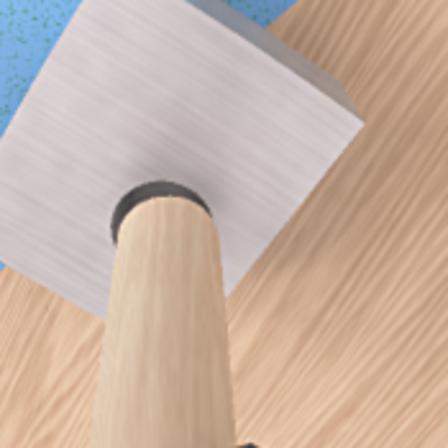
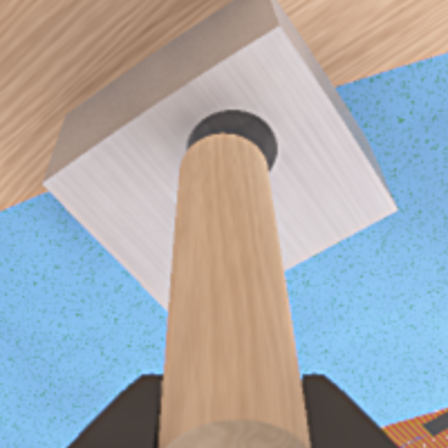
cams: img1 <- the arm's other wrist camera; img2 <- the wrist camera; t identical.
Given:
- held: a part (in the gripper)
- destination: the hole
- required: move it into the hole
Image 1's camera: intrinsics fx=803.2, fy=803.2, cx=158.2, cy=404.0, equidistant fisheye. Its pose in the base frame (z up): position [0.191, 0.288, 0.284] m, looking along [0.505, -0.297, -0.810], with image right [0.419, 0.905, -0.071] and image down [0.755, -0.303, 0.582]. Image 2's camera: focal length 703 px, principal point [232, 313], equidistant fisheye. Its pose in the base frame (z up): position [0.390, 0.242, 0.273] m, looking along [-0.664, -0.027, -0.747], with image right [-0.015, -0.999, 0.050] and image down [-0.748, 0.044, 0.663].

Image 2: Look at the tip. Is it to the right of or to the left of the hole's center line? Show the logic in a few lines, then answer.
Tip at [223, 174], hole at [232, 150]
Gap along the axis ≈ 14.6 mm
Pushed straight in, it lands at [222, 153]
Its miss has a component of 10.2 px left
Scale that way ≈ 2.89 px/mm
Offset = 10.2 / 2.89 = 3.5 mm
Final answer: left
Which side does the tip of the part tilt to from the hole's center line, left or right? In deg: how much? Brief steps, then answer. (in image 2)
Tip at [223, 174]
50 mm back along its center line: [226, 256]
If it were straight, that would be at [230, 267]
The difference has a component of 3.0 px left
At about 3.69 px/mm, that's 3.0 / 3.69 = 0.8 mm
Its tail end leans asin(0.8 / 50) = 1° that way, so its tip points right
Final answer: right, 1 deg
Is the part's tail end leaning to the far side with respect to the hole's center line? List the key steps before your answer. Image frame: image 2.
If it were straight, the part would be seen about 30° from end-on
It's seen about 26° from end-on
Its tail end leans 30 - 26 = 4° to the near side, so its tip points to the far side
Final answer: no
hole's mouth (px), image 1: [162, 229]
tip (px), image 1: [168, 242]
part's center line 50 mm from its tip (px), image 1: [165, 340]
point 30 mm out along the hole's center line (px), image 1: [154, 272]
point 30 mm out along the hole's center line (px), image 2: [236, 196]
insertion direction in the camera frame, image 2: [-0.05, -0.66, 0.75]
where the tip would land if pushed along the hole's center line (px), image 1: [171, 223]
